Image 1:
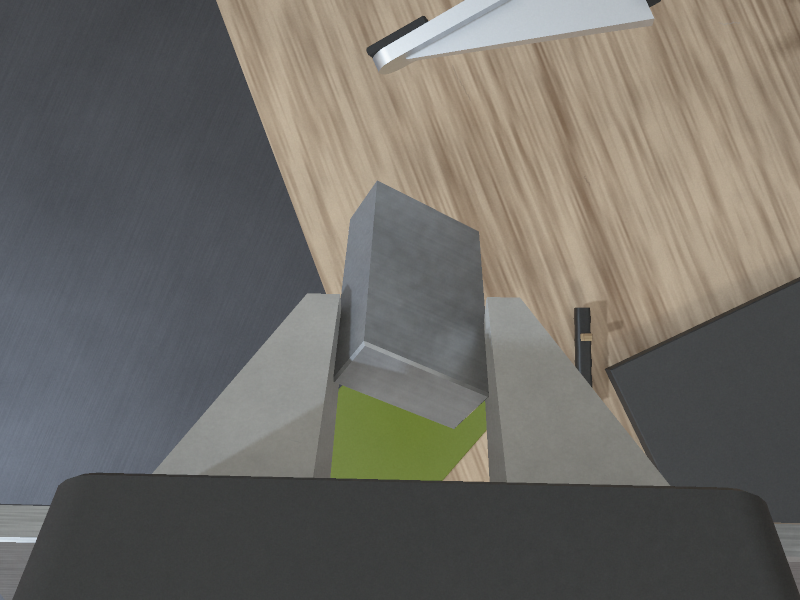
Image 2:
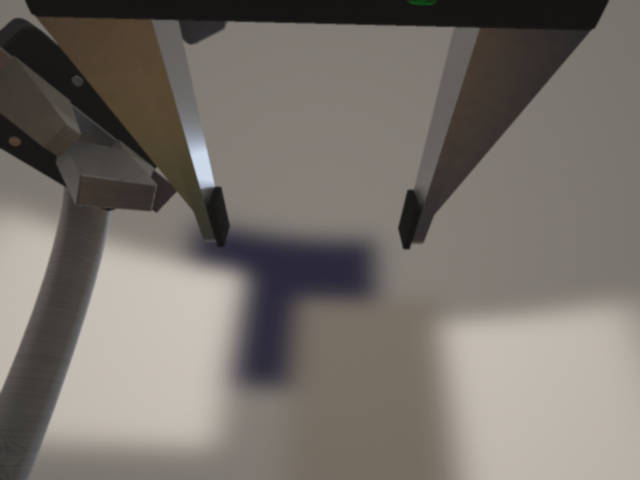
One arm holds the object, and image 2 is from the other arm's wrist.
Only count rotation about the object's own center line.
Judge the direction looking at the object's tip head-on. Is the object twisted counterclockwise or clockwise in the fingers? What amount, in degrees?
Counterclockwise, 31 degrees
